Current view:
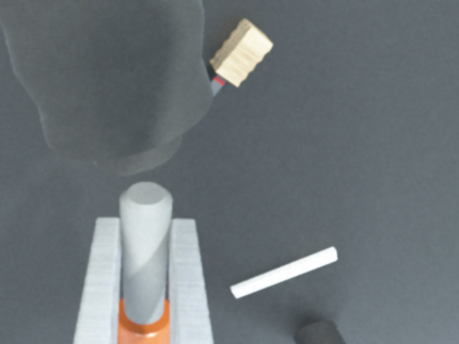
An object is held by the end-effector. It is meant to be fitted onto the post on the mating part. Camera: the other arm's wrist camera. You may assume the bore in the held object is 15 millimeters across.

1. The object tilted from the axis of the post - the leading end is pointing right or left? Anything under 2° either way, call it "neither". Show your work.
Leading end at (136, 148)
20 mm back along its center line: (113, 62)
If it were straight, that would be at (136, 59)
The difference has a component of 23.7 px left
At about 4.99 px/mm, that's 23.7 / 4.99 = 4.7 mm
Its back end leans asin(4.7 / 20) = 14° that way, so its leading end points right
Answer: right
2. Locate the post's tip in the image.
(146, 193)
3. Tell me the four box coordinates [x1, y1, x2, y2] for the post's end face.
[127, 182, 165, 205]
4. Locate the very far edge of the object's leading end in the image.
(137, 125)
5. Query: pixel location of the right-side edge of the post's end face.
(165, 193)
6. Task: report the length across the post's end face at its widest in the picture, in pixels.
38 px
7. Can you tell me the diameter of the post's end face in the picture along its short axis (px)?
23 px
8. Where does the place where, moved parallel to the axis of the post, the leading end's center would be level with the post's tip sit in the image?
(137, 193)
